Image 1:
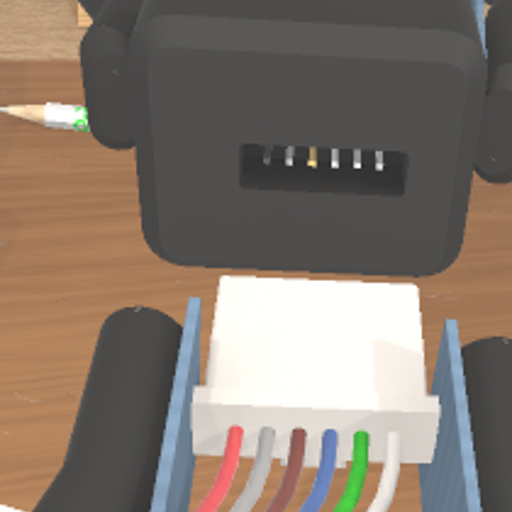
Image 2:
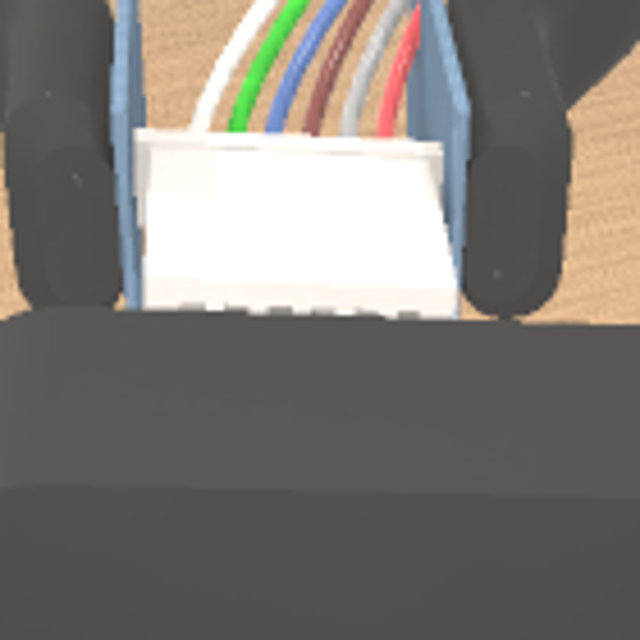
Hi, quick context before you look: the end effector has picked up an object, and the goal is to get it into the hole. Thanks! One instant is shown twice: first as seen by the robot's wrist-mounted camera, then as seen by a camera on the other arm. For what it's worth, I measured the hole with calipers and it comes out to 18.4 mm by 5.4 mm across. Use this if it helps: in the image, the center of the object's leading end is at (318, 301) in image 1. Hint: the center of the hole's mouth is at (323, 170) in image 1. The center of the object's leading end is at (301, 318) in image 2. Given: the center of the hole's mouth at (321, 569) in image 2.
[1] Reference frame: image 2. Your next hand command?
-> It's lined up and straight, so slide it straight in.
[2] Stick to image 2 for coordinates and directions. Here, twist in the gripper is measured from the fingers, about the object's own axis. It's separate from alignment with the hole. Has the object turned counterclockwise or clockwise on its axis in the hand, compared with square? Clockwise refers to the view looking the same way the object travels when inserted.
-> counterclockwise
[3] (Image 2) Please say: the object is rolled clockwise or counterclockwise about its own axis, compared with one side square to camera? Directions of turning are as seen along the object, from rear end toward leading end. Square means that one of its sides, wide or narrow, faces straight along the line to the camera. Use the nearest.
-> counterclockwise
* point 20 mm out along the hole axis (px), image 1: (320, 272)
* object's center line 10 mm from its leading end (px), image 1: (316, 368)
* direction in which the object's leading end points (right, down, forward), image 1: [-0.01, -0.69, 0.73]
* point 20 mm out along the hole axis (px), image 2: (303, 360)
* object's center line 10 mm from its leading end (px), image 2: (294, 237)
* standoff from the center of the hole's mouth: 24.7 mm
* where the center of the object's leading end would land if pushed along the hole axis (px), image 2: (323, 568)
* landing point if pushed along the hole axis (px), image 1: (322, 170)
